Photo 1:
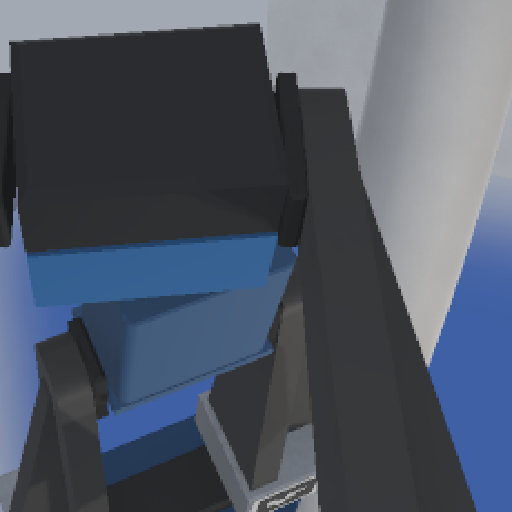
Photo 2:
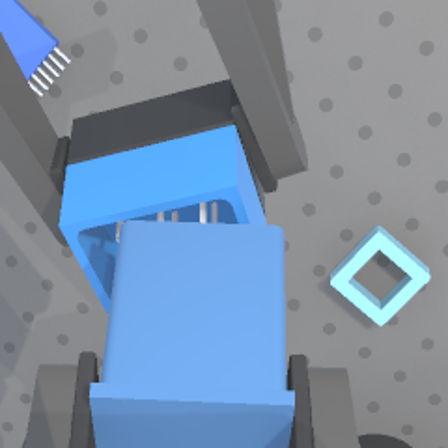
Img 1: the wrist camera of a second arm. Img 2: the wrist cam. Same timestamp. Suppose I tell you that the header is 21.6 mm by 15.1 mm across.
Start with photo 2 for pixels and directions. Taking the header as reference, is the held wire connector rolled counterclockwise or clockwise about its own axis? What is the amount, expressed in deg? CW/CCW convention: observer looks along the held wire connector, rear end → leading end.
clockwise, 17 deg
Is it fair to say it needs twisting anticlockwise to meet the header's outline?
Yes
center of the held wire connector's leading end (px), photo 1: [189, 240]
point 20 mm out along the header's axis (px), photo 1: [141, 294]
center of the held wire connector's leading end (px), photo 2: [201, 261]
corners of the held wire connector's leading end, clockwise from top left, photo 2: [119, 218], [285, 223], [276, 300], [125, 295]
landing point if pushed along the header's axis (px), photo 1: [190, 225]
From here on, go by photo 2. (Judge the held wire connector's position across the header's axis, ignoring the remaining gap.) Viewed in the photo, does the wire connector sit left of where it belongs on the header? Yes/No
No
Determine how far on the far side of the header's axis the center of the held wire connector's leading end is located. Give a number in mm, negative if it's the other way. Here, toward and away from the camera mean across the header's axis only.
-2
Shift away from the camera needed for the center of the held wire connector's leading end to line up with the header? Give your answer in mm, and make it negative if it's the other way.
2
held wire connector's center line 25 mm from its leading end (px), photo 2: [192, 414]
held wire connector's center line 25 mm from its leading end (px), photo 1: [173, 324]
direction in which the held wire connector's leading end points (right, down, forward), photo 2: [0.06, -0.80, 0.60]
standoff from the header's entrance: 4 mm
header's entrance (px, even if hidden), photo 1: [142, 221]
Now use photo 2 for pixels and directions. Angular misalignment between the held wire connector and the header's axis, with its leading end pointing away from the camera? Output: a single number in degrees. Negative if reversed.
-1
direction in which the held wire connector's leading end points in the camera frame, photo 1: [0.05, -0.52, -0.85]
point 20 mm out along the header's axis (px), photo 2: [163, 367]
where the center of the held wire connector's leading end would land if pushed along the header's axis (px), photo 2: [201, 241]
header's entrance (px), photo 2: [167, 254]
